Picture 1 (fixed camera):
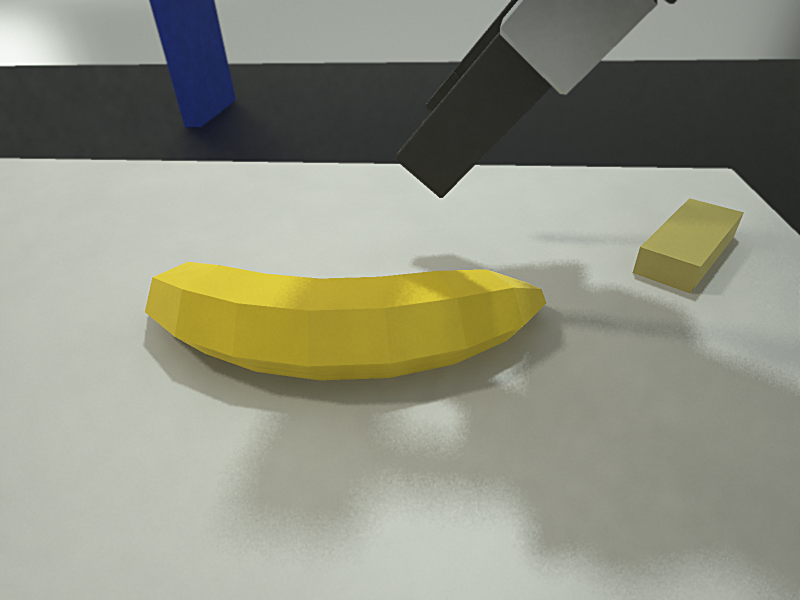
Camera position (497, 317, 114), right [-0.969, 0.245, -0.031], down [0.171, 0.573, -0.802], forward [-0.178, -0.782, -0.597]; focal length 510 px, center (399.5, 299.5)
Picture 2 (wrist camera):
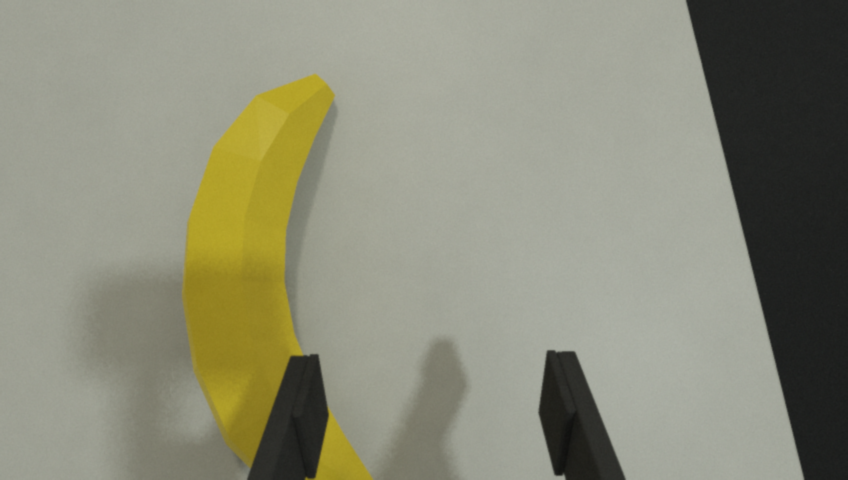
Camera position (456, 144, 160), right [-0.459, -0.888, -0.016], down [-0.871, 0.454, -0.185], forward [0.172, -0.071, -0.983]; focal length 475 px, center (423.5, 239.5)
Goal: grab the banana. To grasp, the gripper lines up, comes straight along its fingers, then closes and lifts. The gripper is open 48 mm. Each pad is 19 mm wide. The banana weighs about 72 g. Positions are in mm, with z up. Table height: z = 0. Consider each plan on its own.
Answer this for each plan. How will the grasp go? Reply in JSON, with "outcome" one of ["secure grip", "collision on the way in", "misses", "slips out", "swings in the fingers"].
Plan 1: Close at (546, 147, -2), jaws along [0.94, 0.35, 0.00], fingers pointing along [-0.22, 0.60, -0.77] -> {"outcome": "collision on the way in"}
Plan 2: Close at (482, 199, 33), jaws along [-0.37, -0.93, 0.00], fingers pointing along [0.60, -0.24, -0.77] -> {"outcome": "slips out"}
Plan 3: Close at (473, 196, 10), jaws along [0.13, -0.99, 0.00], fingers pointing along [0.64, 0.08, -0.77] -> {"outcome": "secure grip"}
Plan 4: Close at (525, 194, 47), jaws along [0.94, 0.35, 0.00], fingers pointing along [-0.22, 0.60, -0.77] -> {"outcome": "misses"}
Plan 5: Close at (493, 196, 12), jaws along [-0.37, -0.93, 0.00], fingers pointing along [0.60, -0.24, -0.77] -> {"outcome": "secure grip"}
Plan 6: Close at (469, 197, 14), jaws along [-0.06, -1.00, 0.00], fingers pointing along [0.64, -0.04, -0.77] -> {"outcome": "secure grip"}
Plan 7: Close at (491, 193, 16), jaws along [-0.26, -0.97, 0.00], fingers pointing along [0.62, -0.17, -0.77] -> {"outcome": "secure grip"}
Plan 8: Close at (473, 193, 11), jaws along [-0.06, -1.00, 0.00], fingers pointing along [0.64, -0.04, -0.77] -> {"outcome": "secure grip"}
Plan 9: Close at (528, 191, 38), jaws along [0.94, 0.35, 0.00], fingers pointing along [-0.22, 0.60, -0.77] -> {"outcome": "misses"}
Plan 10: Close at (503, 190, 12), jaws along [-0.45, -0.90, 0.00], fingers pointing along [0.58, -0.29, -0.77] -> {"outcome": "secure grip"}
